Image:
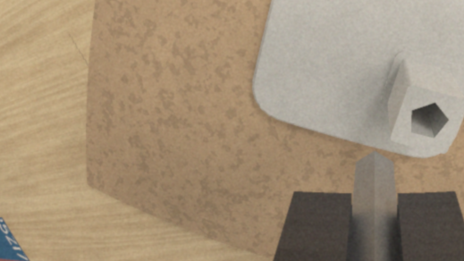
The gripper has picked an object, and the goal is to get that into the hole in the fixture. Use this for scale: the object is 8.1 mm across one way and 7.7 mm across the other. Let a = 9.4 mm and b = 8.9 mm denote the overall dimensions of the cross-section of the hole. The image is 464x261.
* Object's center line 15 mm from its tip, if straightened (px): [374, 207]
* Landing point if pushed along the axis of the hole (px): [374, 147]
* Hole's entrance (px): [428, 120]
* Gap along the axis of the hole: 9.5 mm
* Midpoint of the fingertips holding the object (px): [374, 212]
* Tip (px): [374, 167]
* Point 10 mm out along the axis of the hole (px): [433, 140]
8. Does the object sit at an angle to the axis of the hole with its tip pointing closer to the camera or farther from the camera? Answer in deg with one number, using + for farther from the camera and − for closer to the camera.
0
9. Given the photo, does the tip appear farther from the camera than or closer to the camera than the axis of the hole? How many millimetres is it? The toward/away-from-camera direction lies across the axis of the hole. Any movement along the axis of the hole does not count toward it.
5.0 mm farther
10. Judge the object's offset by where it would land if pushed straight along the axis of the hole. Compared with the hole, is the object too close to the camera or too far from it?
Too far
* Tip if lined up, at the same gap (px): [433, 139]
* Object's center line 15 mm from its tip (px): [374, 207]
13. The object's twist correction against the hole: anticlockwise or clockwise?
The twist correction is clockwise.
